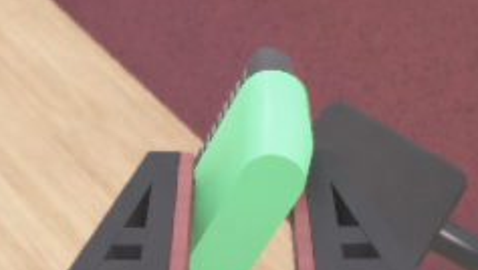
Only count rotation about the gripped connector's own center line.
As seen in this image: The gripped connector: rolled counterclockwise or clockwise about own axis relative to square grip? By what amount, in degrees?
27 deg clockwise
